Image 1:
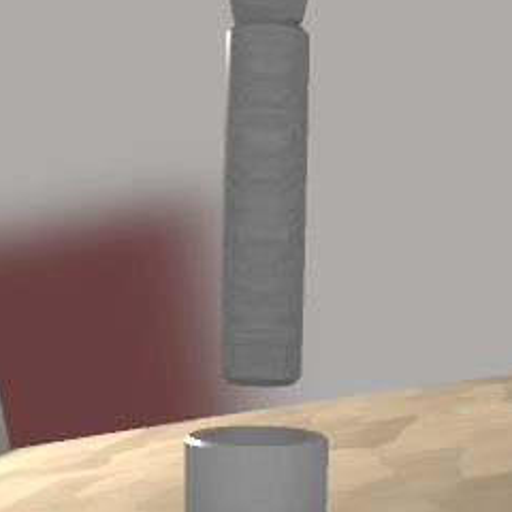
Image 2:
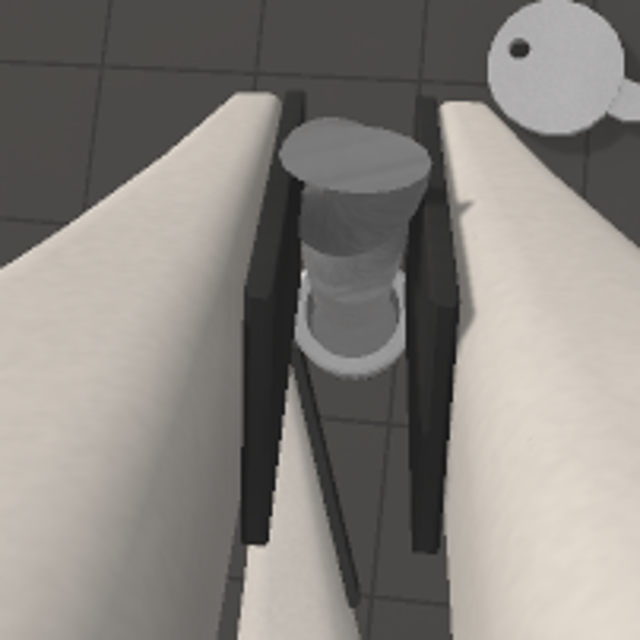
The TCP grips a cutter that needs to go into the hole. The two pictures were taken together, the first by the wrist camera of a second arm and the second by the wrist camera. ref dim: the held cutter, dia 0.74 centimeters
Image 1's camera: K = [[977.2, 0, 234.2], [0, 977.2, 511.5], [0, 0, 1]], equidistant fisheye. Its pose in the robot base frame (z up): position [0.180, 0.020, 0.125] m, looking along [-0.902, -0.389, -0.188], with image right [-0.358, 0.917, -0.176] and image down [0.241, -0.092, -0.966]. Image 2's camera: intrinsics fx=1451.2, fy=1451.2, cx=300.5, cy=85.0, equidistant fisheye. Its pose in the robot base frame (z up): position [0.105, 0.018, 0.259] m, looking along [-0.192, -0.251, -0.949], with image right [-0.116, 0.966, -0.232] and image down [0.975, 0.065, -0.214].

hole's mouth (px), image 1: (256, 435)
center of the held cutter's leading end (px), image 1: (259, 383)
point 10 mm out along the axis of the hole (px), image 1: (258, 323)
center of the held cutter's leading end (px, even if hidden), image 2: (350, 291)
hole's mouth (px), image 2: (352, 310)
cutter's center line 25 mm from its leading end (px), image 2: (351, 264)
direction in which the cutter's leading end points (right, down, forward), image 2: [0.03, 0.23, 0.97]
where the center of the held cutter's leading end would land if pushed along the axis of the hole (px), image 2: (351, 295)
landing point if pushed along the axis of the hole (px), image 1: (259, 432)
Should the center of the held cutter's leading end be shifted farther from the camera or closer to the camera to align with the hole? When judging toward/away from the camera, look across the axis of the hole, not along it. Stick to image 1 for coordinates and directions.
closer
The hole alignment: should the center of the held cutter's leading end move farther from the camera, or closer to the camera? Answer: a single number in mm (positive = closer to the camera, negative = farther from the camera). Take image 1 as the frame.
+1.6
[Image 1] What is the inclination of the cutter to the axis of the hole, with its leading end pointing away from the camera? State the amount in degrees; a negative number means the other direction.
0
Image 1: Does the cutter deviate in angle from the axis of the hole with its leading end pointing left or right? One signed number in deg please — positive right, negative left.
-1
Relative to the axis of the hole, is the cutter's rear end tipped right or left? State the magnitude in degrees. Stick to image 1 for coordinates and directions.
1° right
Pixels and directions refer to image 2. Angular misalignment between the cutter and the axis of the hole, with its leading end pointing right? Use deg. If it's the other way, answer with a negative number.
-1
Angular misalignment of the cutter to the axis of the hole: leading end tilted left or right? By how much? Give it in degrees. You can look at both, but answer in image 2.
1° left
